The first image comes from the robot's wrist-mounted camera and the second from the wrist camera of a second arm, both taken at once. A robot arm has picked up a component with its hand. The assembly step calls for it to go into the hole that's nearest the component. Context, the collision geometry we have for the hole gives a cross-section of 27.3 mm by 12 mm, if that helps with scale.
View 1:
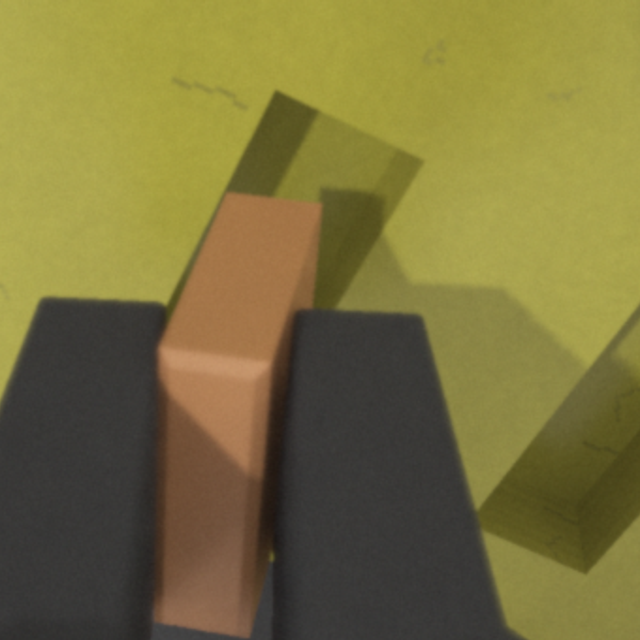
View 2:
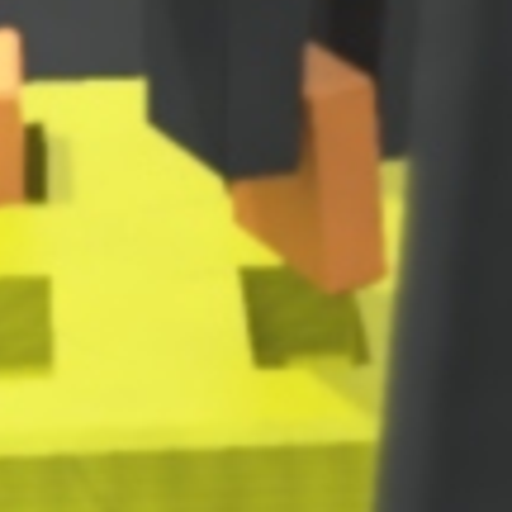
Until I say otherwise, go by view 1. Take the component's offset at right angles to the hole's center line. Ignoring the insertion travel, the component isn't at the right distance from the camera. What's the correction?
Bring it closer to the camera.
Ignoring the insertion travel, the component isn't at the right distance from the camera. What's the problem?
It's too far from the camera.
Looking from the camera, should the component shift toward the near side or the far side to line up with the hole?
Near side
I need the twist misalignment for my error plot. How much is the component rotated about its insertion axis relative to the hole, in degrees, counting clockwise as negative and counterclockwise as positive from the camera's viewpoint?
22°
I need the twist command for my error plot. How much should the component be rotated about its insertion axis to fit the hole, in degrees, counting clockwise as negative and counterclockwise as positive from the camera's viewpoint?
-22°
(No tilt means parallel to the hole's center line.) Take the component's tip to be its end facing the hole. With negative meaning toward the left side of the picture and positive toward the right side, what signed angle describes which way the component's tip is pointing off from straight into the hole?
+6°
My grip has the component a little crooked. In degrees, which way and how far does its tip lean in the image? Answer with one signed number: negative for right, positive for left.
-6°
